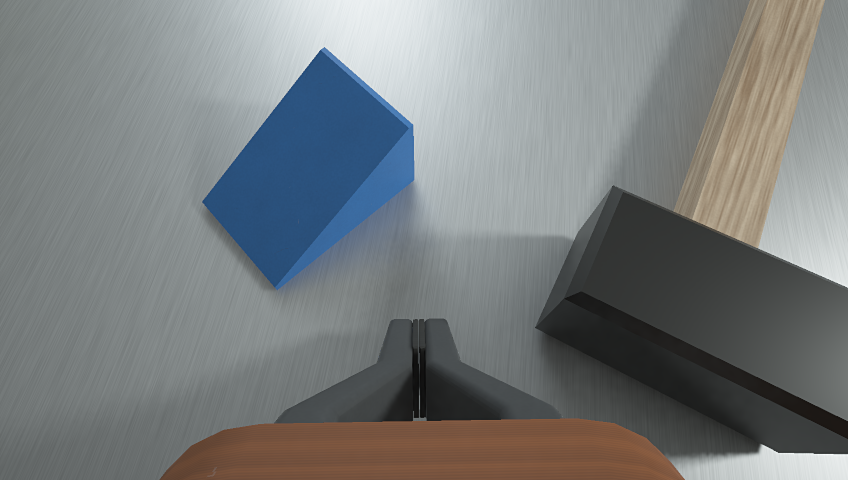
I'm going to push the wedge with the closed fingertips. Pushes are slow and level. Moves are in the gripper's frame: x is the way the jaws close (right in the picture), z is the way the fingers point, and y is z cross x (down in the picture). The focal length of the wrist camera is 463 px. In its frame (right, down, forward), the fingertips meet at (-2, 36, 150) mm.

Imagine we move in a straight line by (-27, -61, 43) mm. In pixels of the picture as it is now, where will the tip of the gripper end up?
(348, 158)

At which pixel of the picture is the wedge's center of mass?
(324, 161)

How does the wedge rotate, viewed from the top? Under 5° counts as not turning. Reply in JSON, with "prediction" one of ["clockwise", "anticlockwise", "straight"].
{"prediction": "anticlockwise"}
